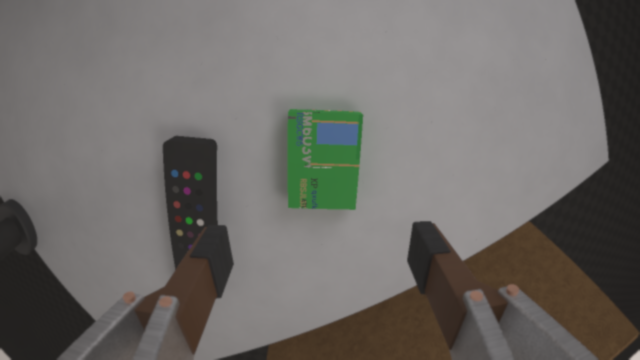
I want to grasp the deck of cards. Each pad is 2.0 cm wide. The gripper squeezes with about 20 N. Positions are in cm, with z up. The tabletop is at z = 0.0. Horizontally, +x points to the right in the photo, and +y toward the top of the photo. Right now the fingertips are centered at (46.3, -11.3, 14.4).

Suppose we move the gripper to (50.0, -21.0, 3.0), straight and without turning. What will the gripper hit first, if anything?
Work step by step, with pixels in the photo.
Path of the gripper's tip: (320, 246) to (357, 262)
Height above the table: 14.4 cm to 3.0 cm
Nothing is in the way.
Answer: Nothing
